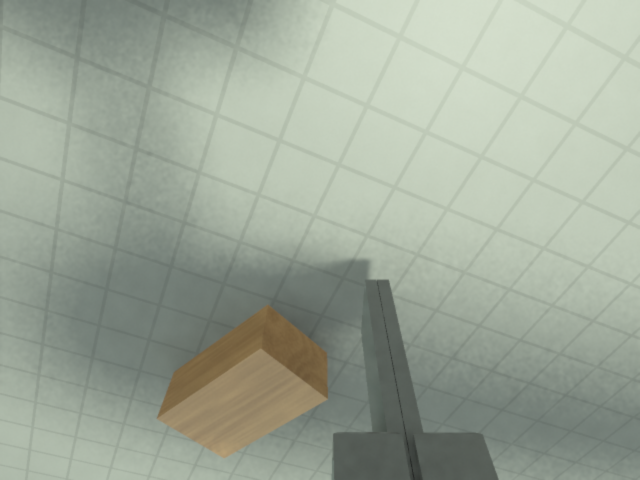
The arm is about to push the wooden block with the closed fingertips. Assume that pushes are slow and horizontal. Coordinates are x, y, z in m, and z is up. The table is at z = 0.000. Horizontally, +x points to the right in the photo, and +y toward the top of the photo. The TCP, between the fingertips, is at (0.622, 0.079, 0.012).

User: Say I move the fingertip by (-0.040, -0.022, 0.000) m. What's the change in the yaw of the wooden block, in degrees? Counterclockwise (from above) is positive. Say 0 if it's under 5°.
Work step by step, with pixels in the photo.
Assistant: The push goes from (374, 305) to (254, 354).
In the photo, it goes mostly left.
The center of mass is at (245, 384).
The push's line passes above the center of mass.
Pushing left, above the center of mass, turns it counterclockwise.
Answer: 9

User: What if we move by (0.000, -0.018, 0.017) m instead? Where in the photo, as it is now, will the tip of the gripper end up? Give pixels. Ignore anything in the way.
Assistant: (376, 388)
